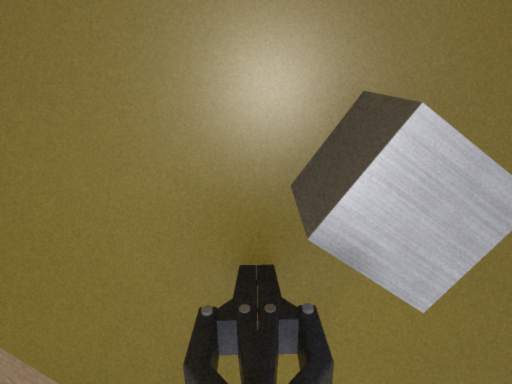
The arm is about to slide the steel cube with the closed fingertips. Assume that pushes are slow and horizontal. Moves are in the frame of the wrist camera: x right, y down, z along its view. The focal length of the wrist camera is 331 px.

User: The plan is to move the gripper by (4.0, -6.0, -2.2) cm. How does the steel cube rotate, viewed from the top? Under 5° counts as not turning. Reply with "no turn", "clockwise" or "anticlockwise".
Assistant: clockwise

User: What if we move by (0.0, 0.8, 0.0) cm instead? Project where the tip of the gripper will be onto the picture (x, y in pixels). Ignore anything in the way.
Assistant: (256, 295)
